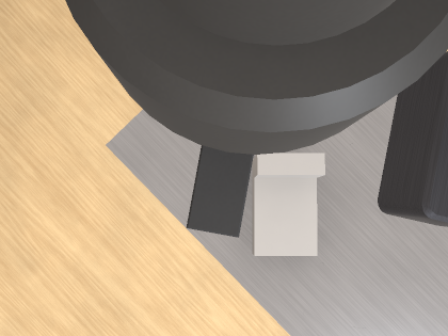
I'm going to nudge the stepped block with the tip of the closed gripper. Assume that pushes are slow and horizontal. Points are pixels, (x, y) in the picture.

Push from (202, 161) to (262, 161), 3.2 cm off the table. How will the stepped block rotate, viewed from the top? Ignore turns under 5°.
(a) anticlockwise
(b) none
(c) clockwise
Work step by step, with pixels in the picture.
In the picture, it goes mostly right.
The center of mass is at (284, 198). Projected to the push's height, it's at (289, 197).
The push's line passes above the center of mass.
Pushing right, above the center of mass, turns it clockwise.
Answer: c
